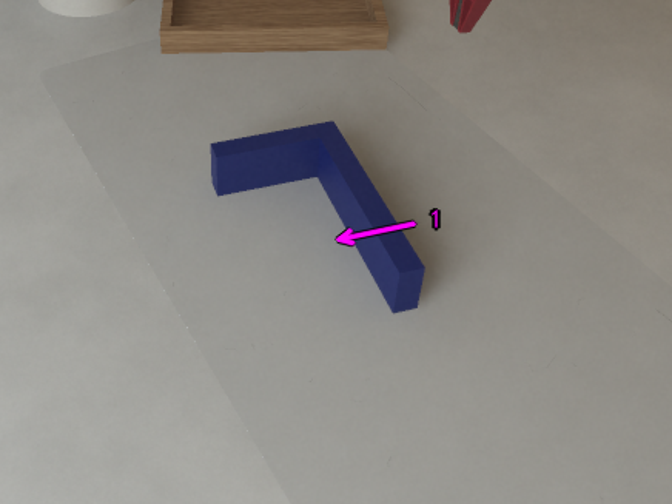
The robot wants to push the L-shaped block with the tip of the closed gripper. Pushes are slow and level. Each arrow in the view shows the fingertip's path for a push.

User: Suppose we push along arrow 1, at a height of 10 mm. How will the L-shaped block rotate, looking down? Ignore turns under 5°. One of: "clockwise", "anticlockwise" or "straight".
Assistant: clockwise
